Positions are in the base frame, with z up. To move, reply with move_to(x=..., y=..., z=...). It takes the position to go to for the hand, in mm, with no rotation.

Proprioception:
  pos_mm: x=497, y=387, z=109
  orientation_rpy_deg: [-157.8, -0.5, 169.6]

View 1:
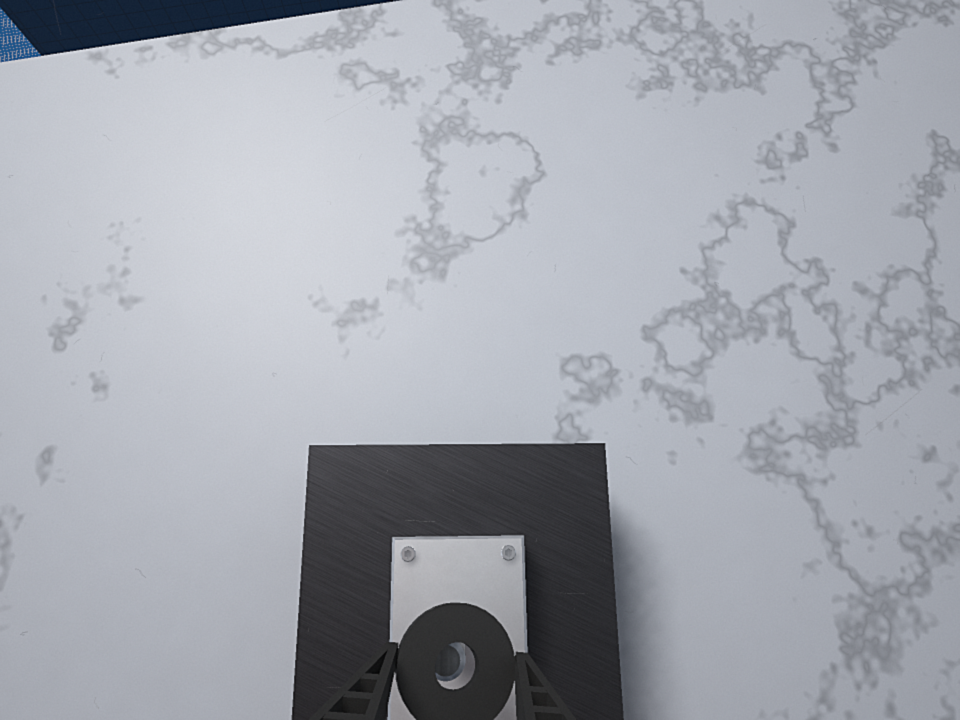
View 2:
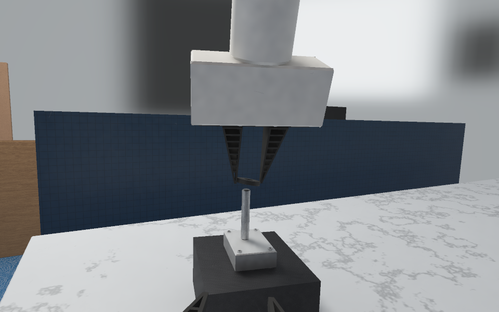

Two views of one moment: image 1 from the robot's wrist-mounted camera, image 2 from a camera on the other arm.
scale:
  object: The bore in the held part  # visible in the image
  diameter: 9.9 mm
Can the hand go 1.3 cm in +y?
move_to(x=497, y=400, z=109)
